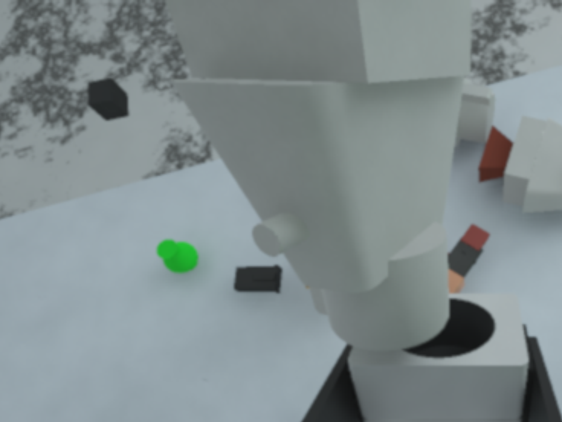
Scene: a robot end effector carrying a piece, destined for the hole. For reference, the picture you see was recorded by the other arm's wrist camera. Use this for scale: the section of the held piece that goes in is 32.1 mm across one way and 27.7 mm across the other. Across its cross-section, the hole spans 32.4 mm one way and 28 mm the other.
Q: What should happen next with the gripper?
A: Twist the piece 17° counterclockwise, as seen from its rear end. Shift the piece 12 mm right and 4 mm away from the camera. Then guide it straight in.

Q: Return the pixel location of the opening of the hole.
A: [442, 324]

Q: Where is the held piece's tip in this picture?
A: [391, 318]

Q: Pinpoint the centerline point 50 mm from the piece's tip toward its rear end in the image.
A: [354, 47]

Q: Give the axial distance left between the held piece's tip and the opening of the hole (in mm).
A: 6 mm

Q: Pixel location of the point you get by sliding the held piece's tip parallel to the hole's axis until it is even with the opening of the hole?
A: [394, 338]

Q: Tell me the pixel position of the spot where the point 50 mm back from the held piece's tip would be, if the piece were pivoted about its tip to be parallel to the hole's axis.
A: [348, 47]

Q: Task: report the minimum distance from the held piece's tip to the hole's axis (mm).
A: 13 mm
